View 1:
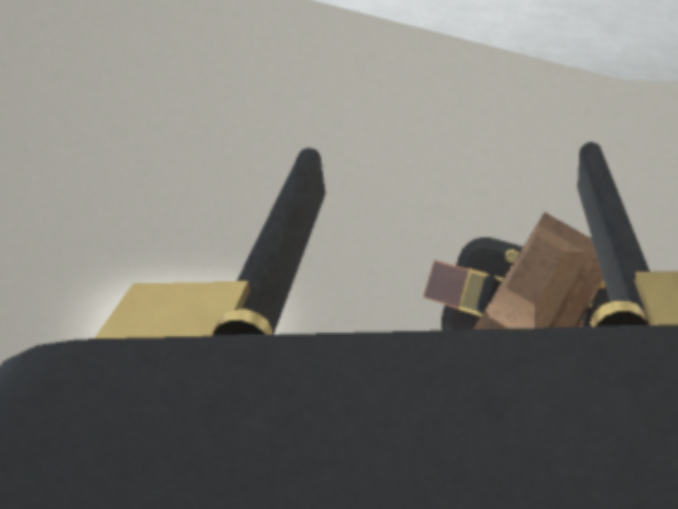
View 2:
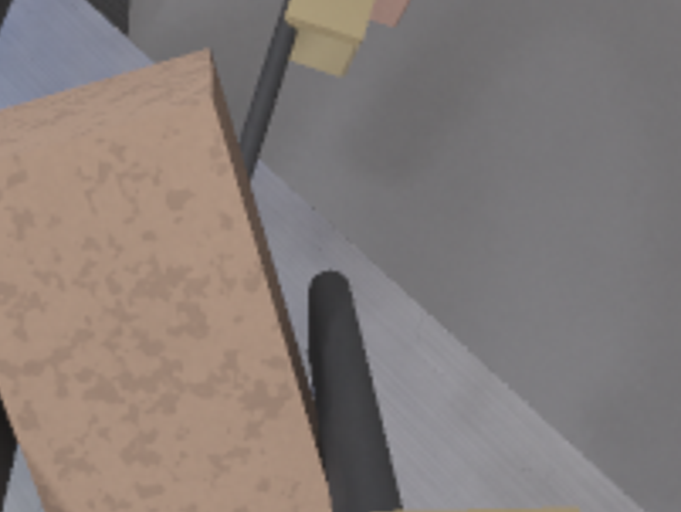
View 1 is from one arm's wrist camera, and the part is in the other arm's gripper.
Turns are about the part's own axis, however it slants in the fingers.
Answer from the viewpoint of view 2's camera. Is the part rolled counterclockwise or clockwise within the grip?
counterclockwise

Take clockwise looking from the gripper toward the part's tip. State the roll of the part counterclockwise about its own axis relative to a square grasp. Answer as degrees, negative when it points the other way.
15

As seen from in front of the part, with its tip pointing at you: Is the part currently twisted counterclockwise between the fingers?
no
